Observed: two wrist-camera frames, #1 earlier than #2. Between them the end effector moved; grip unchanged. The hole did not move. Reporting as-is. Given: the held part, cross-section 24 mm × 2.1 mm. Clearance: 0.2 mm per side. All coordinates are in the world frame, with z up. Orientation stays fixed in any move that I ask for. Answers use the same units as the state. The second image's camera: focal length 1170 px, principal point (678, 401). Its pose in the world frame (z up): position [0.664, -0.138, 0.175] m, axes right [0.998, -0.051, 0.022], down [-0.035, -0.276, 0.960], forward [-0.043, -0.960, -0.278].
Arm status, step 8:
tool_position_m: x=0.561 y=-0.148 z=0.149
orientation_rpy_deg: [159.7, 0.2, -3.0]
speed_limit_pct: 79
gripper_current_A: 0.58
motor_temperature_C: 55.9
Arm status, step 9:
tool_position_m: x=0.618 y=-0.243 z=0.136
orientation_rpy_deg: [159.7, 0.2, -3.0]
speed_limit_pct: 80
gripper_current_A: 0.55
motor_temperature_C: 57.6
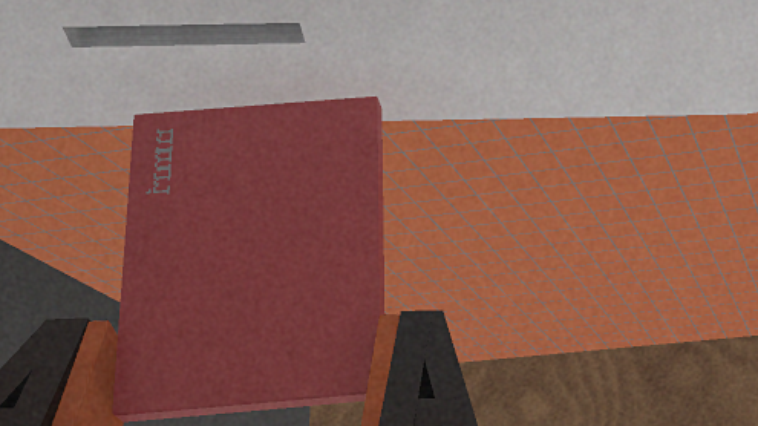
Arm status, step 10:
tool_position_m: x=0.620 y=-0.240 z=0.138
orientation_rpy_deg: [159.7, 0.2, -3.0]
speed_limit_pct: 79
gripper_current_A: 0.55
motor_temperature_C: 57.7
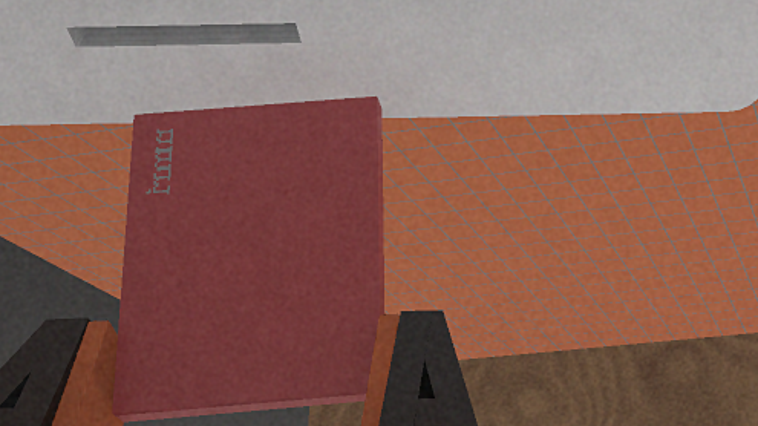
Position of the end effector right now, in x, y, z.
x=0.620 y=-0.240 z=0.138
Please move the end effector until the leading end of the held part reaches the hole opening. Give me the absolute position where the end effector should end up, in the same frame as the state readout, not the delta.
x=0.609 y=-0.244 z=0.126
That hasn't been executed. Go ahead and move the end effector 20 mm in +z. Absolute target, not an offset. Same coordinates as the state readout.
x=0.620 y=-0.240 z=0.158
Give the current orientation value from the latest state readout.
[159.7, 0.2, -3.0]
